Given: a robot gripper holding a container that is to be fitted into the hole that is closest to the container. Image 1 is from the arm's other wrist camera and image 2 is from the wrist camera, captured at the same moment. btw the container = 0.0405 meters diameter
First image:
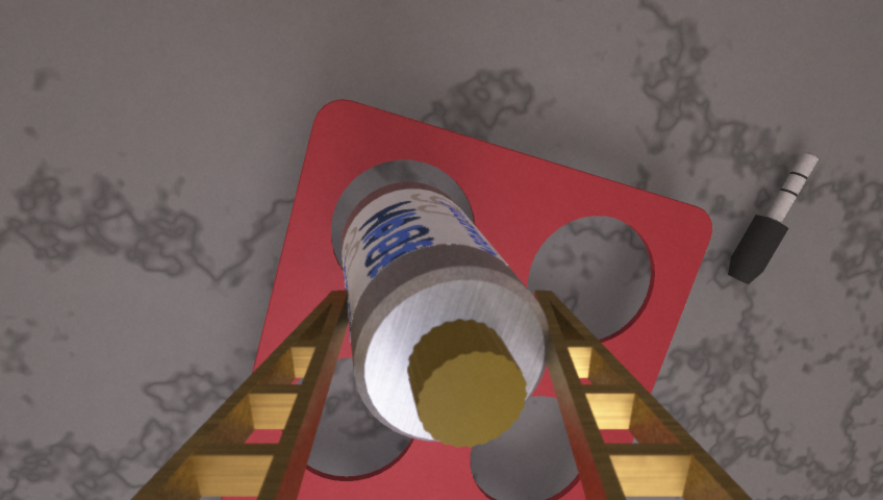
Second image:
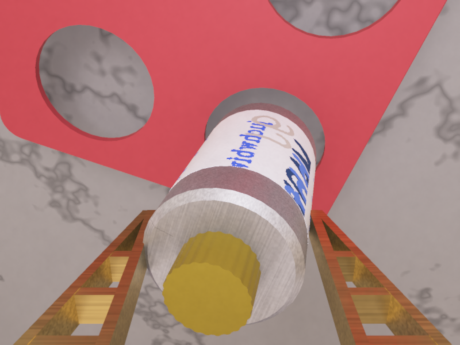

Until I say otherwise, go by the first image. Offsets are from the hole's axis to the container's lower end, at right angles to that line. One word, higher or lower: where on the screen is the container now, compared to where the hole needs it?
lower
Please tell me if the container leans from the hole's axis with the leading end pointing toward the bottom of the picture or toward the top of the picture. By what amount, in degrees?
up, 8 degrees
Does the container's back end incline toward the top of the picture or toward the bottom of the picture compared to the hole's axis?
down
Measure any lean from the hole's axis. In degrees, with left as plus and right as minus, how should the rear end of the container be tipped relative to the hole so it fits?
+3°
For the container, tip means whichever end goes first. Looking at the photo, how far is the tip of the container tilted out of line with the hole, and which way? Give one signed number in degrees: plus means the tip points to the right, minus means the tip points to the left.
-3°
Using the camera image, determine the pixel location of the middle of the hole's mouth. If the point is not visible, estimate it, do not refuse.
[404, 233]
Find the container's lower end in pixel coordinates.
[405, 242]
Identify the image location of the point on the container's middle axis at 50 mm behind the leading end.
[436, 314]
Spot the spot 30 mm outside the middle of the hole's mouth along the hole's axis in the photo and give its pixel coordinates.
[414, 253]
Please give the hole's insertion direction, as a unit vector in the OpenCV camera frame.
[-0.15, -0.22, 0.96]
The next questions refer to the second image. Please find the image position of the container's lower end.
[262, 152]
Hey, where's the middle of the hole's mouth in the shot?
[263, 144]
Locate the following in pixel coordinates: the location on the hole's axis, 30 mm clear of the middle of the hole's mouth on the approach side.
[254, 188]
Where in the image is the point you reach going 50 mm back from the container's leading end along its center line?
[236, 220]
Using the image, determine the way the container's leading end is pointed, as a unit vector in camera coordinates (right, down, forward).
[0.20, -0.43, 0.88]
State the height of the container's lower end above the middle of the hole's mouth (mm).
9 mm
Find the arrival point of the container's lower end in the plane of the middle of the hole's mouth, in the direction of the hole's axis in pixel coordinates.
[264, 141]
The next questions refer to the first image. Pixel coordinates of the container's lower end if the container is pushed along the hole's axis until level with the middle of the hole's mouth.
[403, 237]
